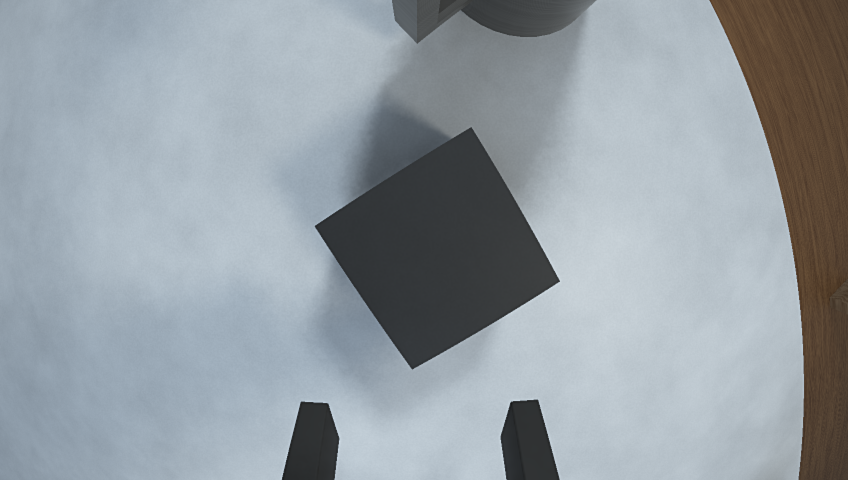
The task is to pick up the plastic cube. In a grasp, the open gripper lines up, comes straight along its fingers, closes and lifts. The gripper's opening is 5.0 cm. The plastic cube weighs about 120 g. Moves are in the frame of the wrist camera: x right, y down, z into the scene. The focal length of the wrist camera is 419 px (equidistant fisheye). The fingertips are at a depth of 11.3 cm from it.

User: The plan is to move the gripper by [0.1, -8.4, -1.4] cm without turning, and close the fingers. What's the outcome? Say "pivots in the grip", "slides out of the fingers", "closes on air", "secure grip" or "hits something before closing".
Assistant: closes on air
